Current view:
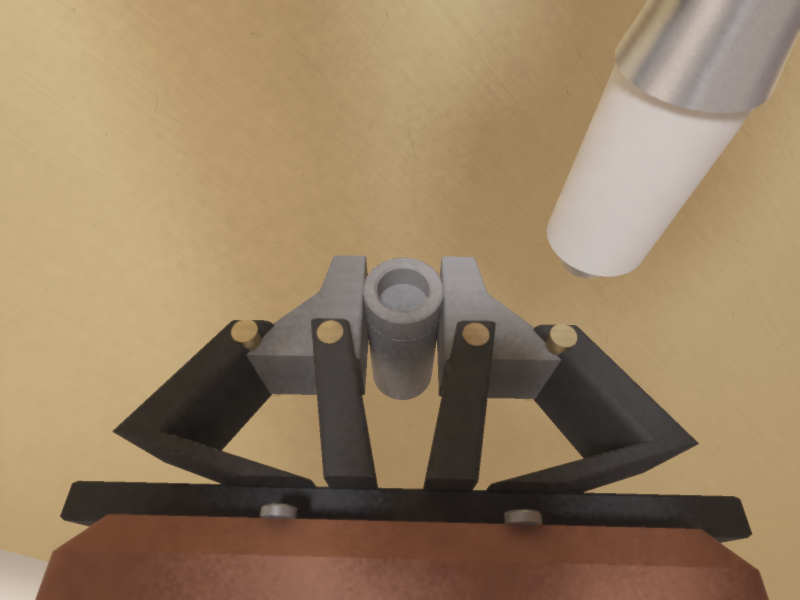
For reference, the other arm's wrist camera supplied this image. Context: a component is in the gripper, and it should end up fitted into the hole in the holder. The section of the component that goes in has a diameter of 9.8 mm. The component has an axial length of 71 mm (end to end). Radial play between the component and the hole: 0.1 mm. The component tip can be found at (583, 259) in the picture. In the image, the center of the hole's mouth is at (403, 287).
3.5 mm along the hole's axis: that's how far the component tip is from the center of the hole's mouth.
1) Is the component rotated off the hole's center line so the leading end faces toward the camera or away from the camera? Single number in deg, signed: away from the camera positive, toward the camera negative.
-1
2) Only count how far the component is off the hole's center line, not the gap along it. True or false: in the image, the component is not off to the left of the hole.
True
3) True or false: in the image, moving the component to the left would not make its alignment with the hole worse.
True
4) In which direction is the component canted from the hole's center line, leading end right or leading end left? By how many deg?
left, 1°
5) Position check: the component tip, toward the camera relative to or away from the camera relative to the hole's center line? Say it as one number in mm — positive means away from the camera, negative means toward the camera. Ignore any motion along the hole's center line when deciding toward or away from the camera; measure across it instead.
14
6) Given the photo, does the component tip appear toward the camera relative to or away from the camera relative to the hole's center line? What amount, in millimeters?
away, 14 mm
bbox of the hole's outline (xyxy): [377, 266, 429, 310]
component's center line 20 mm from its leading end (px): (631, 174)
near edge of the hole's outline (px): (394, 308)
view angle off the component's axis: 45°
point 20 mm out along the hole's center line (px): (404, 213)
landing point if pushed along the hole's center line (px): (577, 270)
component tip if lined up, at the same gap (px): (403, 276)
